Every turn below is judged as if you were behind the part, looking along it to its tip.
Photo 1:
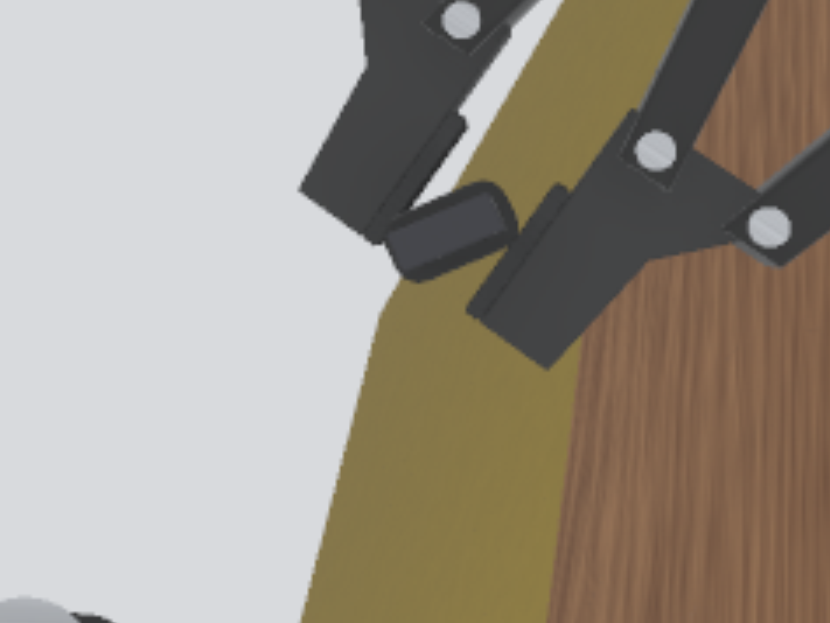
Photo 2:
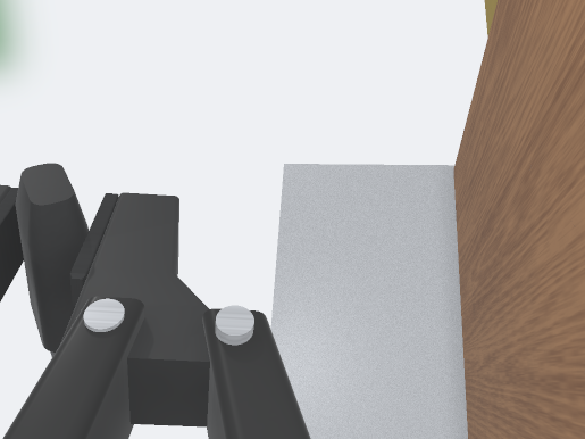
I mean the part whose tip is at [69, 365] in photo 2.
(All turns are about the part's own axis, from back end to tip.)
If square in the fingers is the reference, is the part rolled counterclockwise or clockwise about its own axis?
counterclockwise
